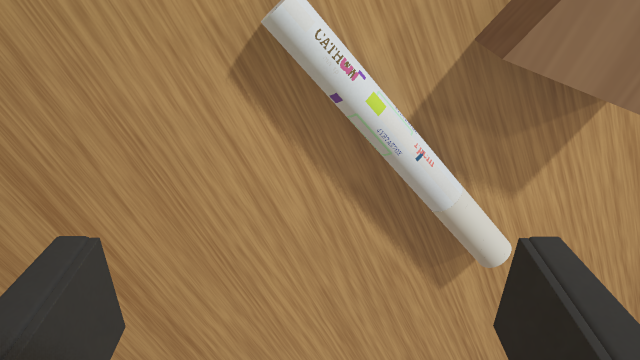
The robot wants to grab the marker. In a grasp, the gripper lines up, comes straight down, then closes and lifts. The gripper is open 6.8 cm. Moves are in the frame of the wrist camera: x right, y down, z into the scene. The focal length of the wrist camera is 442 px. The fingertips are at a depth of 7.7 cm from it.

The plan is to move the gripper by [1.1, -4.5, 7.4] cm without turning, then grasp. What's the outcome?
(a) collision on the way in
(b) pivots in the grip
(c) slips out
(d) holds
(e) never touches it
e

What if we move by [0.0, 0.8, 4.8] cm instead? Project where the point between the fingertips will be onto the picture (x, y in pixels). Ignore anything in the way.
[314, 273]

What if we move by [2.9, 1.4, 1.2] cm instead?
[456, 340]

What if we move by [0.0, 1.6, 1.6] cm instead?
[312, 344]

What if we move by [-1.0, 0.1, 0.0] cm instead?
[251, 287]
